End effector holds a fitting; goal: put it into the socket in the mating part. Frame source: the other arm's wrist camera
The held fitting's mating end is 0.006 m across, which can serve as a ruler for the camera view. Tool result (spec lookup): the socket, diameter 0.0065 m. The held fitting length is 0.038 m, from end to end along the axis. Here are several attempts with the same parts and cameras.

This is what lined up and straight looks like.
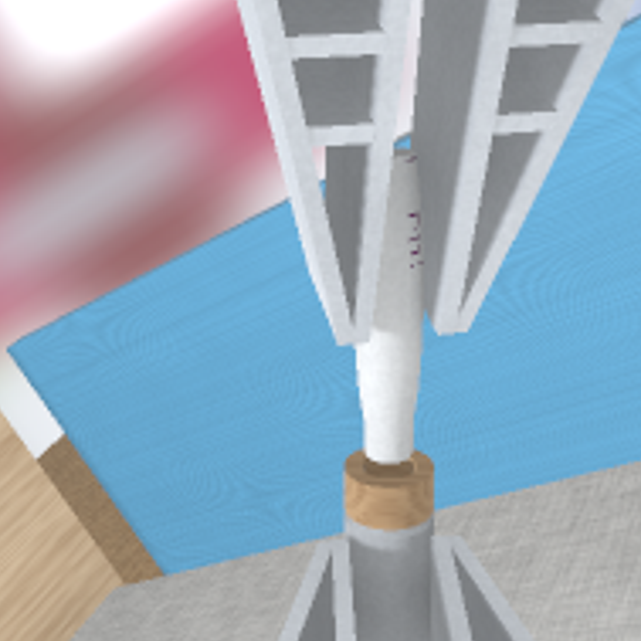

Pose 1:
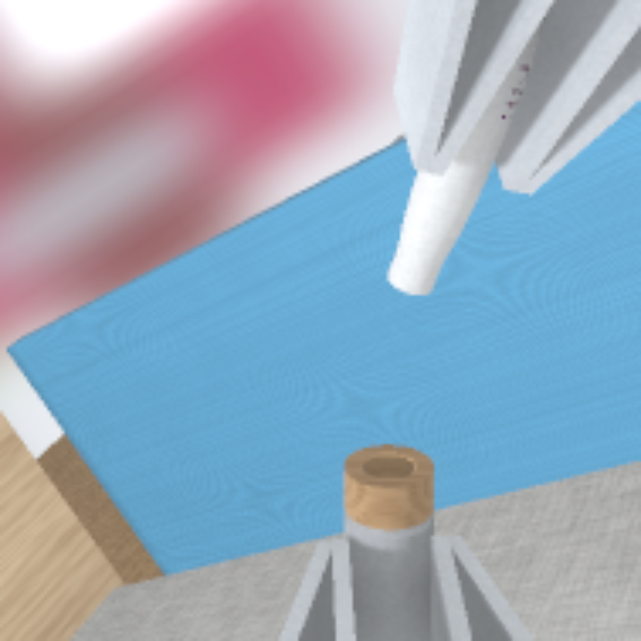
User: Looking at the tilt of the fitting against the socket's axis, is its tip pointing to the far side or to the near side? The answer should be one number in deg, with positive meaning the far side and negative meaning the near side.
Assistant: 7
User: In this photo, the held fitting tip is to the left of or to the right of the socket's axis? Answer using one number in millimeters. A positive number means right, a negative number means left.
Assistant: 2.6
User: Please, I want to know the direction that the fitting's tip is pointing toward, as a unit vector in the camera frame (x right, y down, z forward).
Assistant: [-0.29, 0.85, 0.43]

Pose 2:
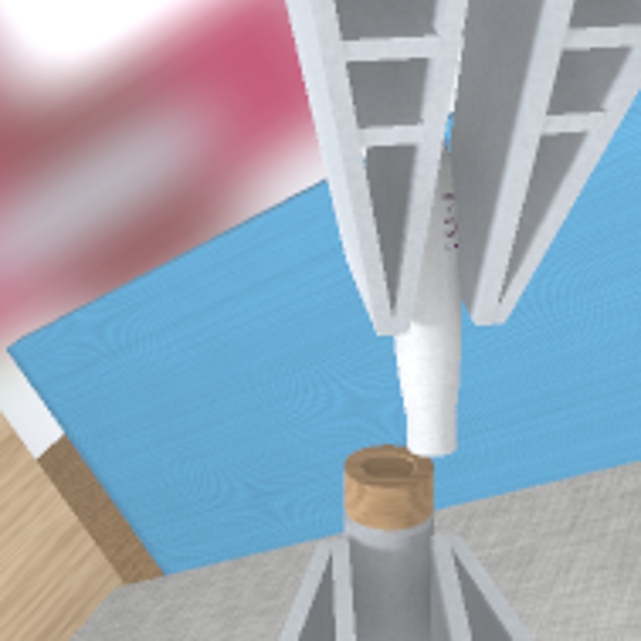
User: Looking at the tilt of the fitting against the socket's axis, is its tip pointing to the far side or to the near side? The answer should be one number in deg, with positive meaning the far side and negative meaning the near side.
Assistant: -9
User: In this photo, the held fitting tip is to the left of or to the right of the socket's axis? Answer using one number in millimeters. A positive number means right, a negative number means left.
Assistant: 5.4
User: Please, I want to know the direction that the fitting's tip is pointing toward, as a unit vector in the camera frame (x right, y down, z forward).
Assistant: [0.06, 0.99, 0.15]

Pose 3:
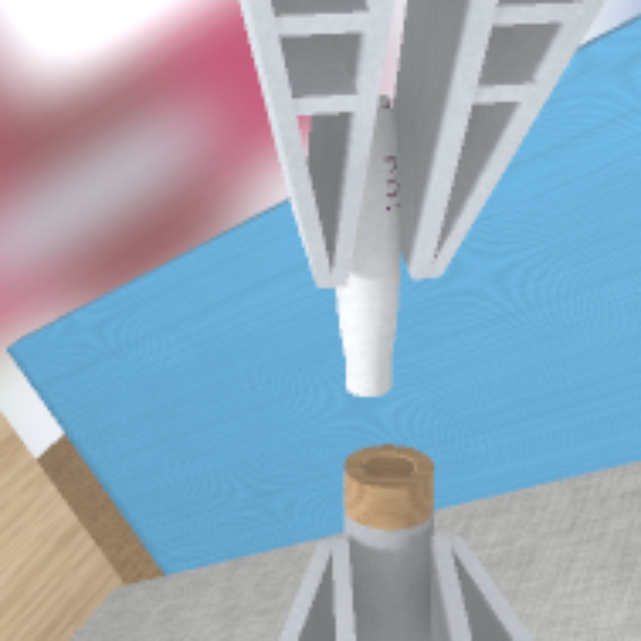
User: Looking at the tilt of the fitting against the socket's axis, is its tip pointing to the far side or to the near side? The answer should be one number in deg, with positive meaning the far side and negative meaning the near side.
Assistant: 2
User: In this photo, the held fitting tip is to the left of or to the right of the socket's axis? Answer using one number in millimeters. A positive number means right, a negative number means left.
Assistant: -2.5
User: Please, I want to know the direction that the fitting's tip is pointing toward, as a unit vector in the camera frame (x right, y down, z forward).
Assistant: [0.03, 0.94, 0.34]

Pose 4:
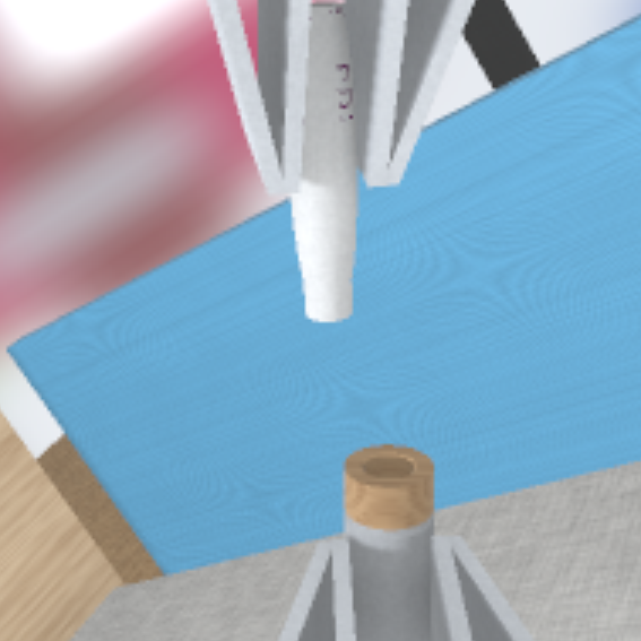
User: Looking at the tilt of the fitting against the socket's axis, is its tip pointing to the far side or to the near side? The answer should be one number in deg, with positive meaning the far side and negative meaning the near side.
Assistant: 2
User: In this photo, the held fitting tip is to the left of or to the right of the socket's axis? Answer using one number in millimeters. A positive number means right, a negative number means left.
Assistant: -7.3
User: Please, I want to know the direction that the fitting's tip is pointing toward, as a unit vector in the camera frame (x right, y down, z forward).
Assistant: [0.05, 0.94, 0.33]

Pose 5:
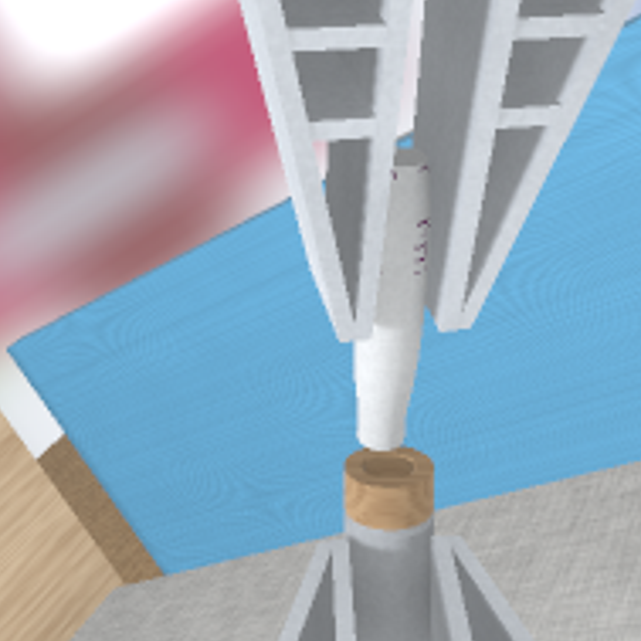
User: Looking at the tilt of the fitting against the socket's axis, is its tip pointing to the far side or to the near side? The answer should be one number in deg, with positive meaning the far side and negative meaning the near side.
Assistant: 10
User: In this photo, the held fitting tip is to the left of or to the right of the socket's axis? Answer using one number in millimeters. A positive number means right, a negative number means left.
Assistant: -1.0
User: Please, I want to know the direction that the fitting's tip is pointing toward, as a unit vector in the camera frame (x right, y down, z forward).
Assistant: [-0.02, 0.88, 0.47]

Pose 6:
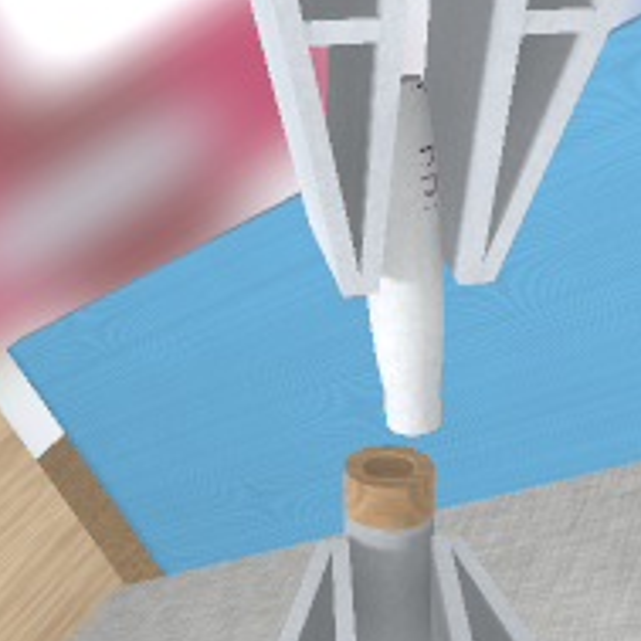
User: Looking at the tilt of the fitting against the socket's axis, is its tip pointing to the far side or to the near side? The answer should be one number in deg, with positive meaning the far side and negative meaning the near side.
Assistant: 1
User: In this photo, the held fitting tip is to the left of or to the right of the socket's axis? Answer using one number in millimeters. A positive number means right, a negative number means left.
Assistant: 3.0
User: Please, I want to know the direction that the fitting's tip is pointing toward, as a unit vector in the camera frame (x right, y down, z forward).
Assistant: [0.09, 0.94, 0.32]

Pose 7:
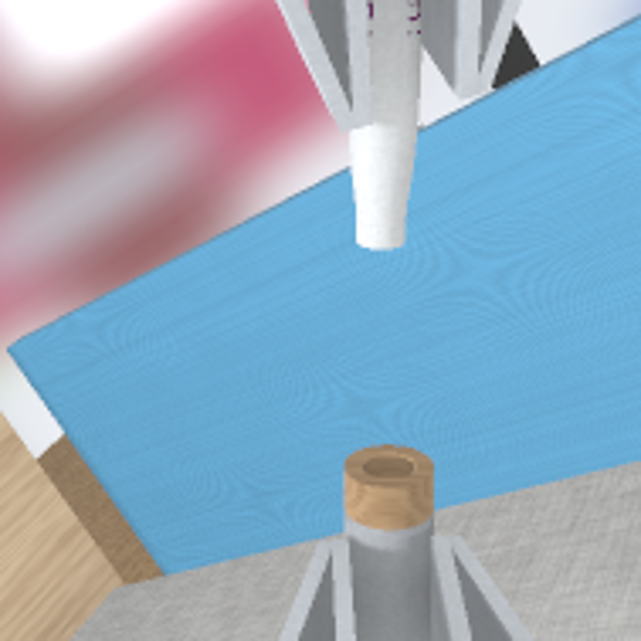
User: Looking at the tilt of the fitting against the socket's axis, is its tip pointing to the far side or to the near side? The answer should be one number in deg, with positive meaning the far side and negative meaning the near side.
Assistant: 1
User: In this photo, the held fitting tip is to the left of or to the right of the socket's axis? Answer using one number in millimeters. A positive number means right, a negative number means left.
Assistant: -0.9
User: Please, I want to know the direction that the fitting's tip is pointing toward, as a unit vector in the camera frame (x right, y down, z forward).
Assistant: [0.00, 0.94, 0.33]
